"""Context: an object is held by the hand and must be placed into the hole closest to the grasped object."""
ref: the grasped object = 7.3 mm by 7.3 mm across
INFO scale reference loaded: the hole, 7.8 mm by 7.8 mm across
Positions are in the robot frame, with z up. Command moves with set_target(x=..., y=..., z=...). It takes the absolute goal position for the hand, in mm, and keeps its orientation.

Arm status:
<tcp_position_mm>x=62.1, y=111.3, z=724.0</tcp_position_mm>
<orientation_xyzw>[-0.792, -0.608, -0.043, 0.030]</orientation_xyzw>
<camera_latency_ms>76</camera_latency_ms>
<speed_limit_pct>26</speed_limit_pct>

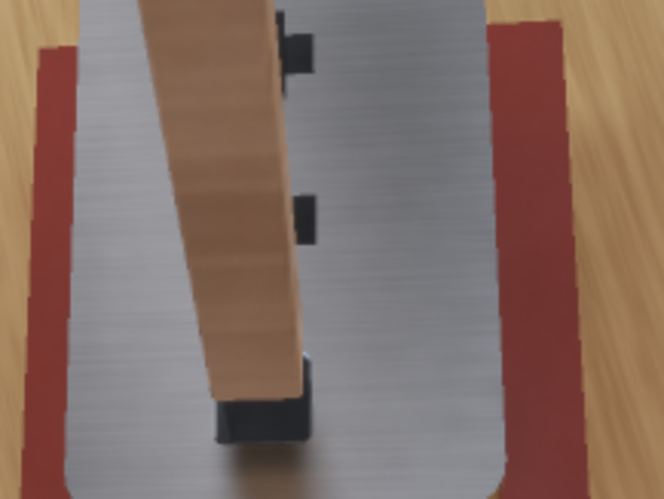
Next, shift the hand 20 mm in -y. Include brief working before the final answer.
Now at x=62.1, y=111.3, z=724.0
Move by x=0.0, y=-20.0, z=0.0
x: 62.1 + 0.0 = 62.1
y: 111.3 - 20.0 = 91.3
z: 724.0 + 0.0 = 724.0
=> set_target(x=62.1, y=91.3, z=724.0)
